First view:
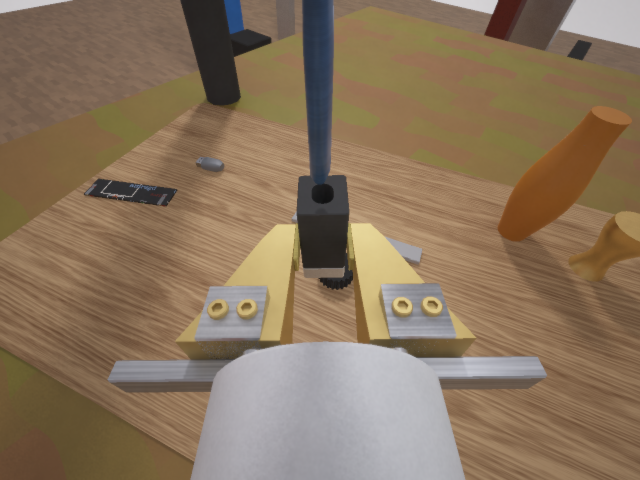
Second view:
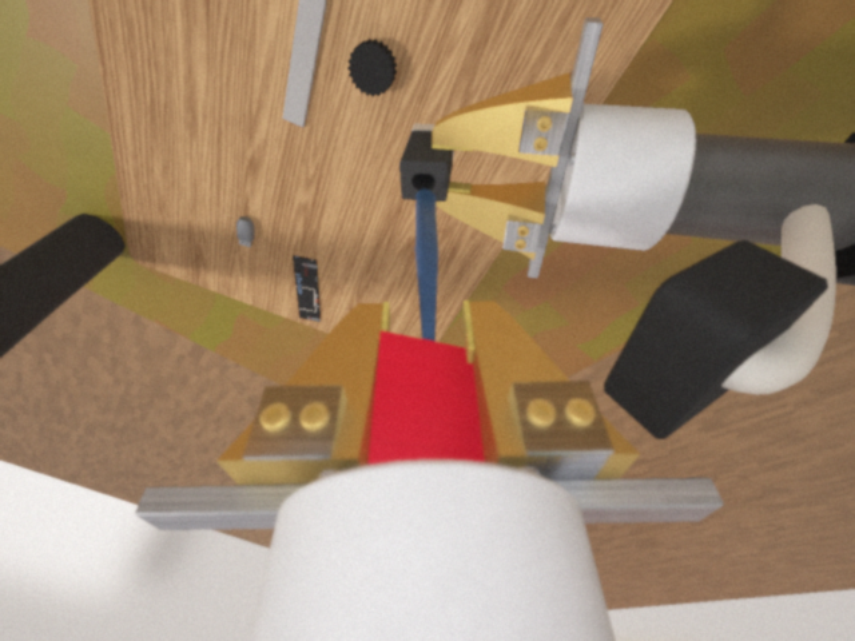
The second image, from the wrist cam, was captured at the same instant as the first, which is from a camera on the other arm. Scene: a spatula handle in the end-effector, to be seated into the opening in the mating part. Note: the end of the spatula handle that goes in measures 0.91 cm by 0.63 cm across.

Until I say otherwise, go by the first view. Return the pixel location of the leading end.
(320, 179)
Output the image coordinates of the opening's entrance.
(322, 193)
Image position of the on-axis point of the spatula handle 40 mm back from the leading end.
(318, 65)
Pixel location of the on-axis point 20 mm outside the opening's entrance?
(321, 148)
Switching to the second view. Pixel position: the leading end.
(425, 193)
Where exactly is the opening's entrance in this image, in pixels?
(423, 182)
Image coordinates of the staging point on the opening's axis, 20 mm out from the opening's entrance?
(417, 204)
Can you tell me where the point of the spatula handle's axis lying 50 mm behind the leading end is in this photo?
(427, 260)
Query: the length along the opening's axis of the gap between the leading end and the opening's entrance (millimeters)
8.9 mm
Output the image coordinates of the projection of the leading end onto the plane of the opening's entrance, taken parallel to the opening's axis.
(428, 183)
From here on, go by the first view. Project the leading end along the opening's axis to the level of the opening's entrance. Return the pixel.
(320, 197)
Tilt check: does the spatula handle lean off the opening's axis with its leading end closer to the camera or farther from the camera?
farther
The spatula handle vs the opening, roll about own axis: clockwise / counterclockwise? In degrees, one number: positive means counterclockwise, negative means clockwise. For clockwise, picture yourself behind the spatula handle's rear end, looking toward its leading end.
-19
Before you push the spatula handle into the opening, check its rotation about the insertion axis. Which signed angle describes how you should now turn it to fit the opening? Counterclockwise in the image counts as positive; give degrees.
+19°
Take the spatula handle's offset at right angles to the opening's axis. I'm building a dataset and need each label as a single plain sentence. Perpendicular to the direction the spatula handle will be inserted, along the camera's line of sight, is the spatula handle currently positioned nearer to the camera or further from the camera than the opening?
It is positioned nearer to the camera.
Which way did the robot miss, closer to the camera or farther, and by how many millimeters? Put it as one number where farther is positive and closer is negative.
-2.1 mm
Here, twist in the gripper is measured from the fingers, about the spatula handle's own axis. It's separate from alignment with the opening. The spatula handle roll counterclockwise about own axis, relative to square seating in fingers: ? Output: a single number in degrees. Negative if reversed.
-19
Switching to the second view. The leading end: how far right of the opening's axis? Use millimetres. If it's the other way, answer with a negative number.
2.3
